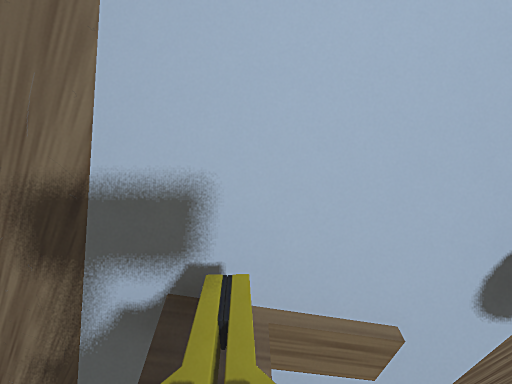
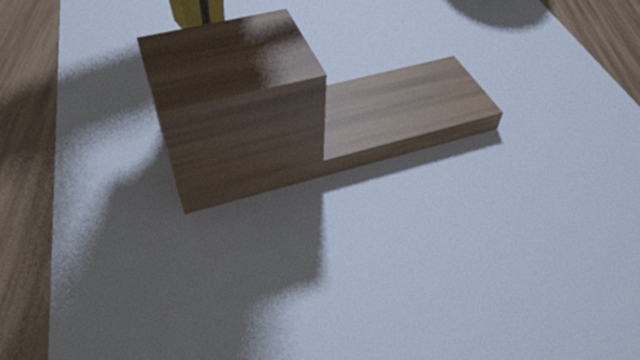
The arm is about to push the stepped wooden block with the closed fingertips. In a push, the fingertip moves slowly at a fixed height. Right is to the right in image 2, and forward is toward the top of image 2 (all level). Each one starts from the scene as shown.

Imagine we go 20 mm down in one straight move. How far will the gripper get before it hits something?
All the way

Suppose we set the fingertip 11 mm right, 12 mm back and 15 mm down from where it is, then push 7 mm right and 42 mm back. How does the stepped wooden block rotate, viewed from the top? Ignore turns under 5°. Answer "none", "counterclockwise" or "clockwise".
counterclockwise

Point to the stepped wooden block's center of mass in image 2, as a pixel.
(273, 111)

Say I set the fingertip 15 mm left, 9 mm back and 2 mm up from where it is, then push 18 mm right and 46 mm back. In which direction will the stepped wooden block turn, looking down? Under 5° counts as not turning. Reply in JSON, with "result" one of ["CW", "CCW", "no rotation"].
{"result": "CCW"}

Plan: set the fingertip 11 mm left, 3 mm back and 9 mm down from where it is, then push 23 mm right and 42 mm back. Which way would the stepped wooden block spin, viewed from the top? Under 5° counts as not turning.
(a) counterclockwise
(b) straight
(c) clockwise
a

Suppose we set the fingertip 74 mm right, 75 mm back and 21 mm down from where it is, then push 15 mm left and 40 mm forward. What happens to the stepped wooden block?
It slides, and turns counterclockwise by about 30° (seen from above).
